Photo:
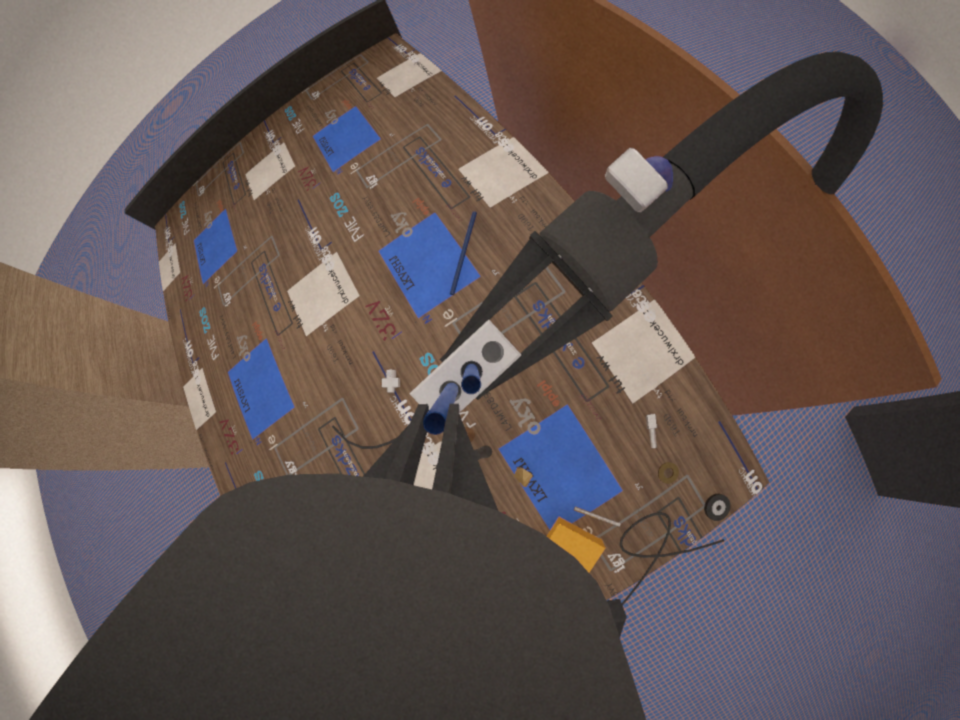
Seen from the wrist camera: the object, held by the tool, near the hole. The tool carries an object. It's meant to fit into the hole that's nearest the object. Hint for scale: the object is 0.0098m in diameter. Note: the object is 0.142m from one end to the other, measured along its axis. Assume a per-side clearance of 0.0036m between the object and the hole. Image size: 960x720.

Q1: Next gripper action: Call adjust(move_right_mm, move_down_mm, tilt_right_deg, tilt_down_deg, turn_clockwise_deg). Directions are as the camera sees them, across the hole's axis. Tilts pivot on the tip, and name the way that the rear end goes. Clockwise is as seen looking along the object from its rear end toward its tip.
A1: adjust(-1.2, 2.0, 0, 0, 0)
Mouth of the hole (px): (450, 391)
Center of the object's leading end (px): (451, 389)
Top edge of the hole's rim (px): (450, 380)
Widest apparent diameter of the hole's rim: 22 px
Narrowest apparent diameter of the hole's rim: 22 px
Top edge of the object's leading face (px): (451, 382)
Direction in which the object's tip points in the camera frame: [-0.02, -0.02, 1.00]
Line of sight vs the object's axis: 6°
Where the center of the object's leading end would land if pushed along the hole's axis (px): (451, 389)
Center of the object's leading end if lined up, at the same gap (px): (450, 391)
